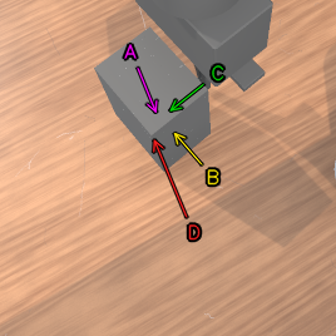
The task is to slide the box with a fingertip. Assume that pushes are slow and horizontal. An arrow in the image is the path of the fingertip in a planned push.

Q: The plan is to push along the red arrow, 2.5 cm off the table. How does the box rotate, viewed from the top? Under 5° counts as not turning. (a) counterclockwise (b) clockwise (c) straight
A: b
